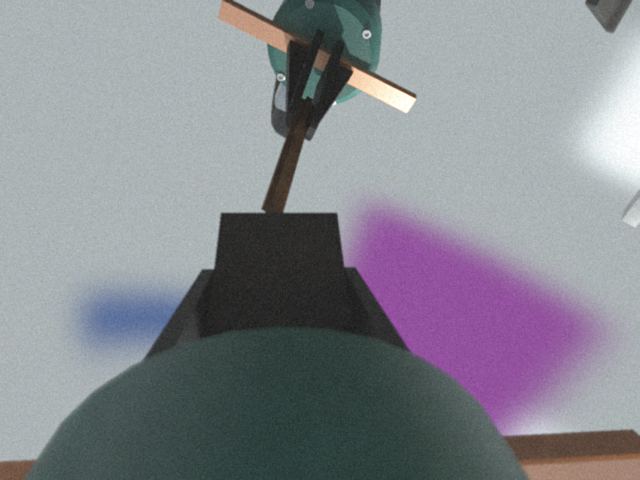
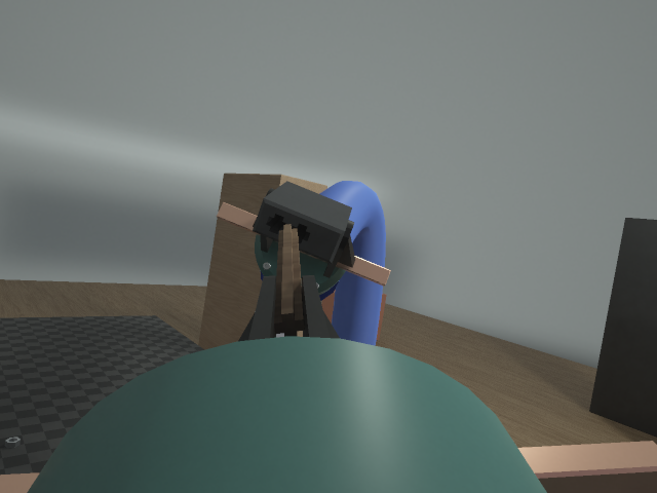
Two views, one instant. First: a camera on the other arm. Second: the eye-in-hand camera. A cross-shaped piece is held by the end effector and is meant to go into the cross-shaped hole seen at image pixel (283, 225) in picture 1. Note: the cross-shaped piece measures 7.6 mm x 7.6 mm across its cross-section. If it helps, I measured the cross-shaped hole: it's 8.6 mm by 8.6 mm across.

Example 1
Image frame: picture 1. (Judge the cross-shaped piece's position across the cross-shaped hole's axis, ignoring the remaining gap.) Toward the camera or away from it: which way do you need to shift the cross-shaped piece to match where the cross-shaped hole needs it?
Toward
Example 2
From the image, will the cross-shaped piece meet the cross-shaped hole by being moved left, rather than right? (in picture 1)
No
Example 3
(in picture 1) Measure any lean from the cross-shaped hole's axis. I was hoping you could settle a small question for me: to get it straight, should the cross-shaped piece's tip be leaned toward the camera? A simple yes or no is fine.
No
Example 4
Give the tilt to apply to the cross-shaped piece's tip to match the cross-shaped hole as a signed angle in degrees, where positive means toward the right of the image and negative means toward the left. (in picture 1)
+12°
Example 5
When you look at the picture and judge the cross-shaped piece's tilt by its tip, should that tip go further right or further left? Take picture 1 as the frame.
The tip should go further right.
